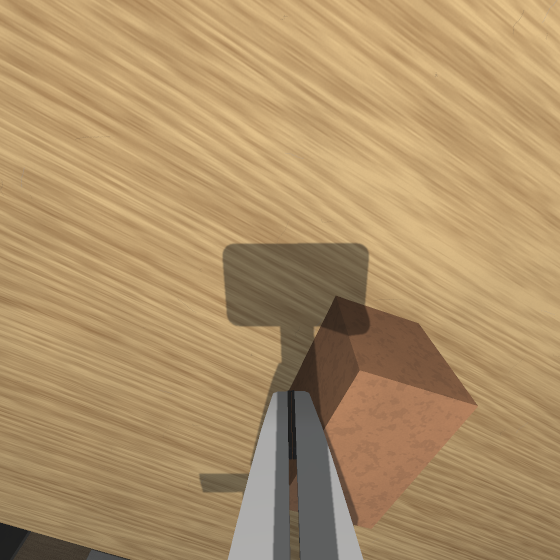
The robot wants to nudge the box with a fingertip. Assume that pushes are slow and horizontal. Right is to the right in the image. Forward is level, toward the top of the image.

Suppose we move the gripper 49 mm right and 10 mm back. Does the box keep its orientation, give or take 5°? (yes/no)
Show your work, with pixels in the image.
The push goes from (291, 396) to (404, 414).
In the image, it goes mostly right.
The center of mass is at (353, 408). Projected to the push's height, it's at (364, 453).
The push's line passes above the center of mass.
Pushing right, above the center of mass, turns it clockwise.
Answer: no

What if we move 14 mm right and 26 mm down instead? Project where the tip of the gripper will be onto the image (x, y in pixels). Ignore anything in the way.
(318, 356)

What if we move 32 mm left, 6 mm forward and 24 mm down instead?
(224, 348)

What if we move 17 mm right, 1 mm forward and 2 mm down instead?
(331, 391)

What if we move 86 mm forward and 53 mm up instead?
(306, 236)

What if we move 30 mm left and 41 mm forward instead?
(211, 312)

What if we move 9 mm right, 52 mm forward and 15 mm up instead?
(324, 306)

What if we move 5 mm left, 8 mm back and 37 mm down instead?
(280, 355)

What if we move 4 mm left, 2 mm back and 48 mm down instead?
(283, 334)
